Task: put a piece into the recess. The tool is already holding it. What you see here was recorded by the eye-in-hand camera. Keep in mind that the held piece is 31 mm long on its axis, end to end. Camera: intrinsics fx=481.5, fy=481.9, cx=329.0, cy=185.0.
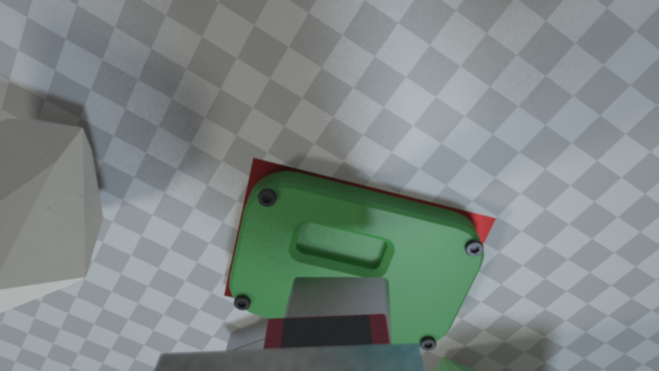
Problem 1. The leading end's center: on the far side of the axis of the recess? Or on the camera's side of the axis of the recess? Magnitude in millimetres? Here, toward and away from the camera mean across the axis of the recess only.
far side, 0.1 mm
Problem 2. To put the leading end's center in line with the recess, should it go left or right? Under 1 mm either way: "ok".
ok
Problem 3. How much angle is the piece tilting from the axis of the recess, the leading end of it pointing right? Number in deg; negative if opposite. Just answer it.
4
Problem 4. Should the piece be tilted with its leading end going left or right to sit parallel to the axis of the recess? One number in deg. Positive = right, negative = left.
-4
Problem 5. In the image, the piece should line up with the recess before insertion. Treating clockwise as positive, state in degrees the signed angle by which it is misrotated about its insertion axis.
-18°
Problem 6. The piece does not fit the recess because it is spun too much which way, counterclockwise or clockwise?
counterclockwise
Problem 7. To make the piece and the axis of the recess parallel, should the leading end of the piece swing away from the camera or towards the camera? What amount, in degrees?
towards, 4 degrees
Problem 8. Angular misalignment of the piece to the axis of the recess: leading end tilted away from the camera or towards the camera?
away
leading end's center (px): [341, 291]
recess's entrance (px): [341, 250]
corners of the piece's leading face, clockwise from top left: [293, 276], [388, 276], [388, 307], [295, 306]
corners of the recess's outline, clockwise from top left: [302, 224], [390, 245], [378, 275], [293, 255]
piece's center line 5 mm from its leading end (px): [339, 303]
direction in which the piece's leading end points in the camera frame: [0.09, -0.39, 0.92]
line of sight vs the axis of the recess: 34 degrees
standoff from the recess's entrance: 18.4 mm
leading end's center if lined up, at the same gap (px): [341, 291]
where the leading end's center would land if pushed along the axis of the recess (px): [341, 250]
